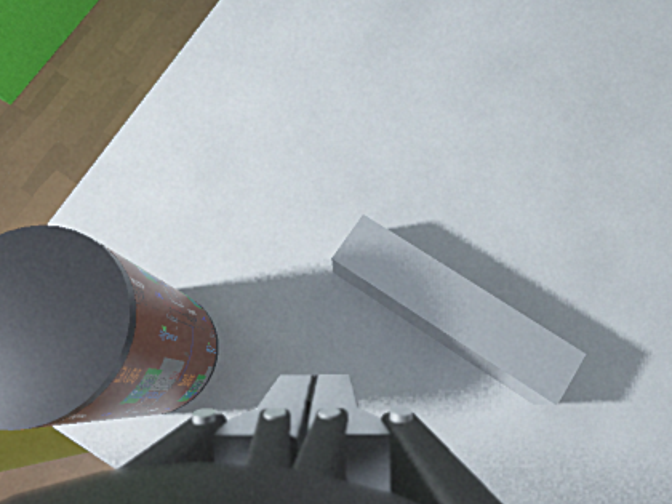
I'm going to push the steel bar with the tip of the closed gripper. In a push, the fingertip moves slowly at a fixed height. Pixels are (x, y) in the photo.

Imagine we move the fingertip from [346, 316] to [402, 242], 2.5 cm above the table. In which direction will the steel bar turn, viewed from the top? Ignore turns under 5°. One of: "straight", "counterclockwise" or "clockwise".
clockwise
